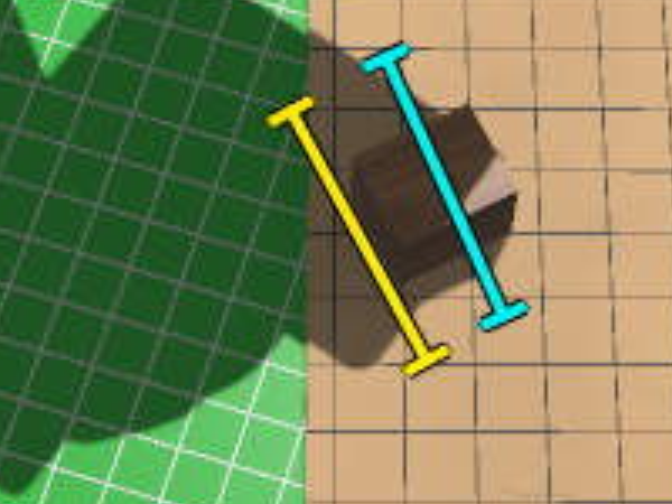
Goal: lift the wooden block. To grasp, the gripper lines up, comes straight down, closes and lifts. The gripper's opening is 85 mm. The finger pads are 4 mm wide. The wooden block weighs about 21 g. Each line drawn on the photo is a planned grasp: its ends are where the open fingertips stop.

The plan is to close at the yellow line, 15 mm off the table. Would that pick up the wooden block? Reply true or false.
false
